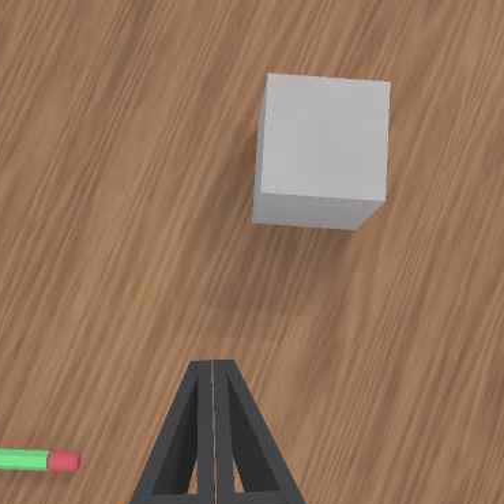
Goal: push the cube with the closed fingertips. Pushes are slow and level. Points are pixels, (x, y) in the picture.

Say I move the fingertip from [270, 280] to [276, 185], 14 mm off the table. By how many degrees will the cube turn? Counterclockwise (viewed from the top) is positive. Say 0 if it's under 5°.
-19
